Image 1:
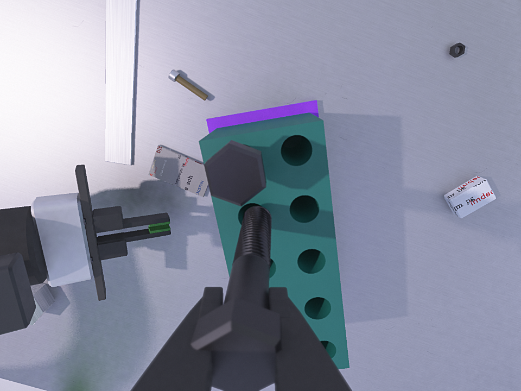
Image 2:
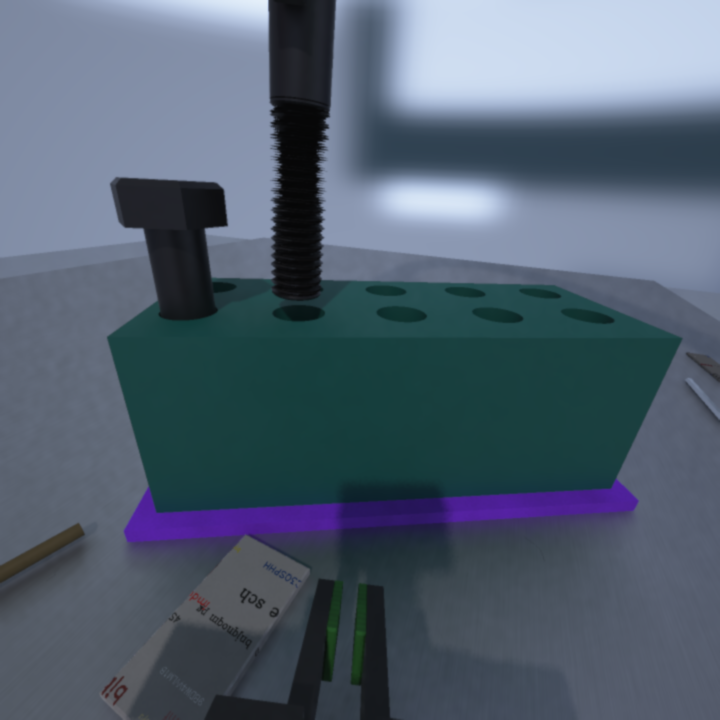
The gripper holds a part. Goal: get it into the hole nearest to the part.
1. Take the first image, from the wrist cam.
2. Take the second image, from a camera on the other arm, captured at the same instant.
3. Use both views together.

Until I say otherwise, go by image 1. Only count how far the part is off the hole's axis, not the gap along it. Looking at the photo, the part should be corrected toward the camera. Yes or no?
No
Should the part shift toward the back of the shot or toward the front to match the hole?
Toward the back
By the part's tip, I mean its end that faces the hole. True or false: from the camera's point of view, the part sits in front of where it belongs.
True
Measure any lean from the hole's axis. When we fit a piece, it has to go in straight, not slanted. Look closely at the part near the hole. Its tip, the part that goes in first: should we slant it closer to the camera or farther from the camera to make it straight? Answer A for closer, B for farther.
B
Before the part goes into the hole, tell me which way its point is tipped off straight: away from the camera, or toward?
Toward
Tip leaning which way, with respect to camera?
Toward the camera.
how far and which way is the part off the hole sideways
4 mm right
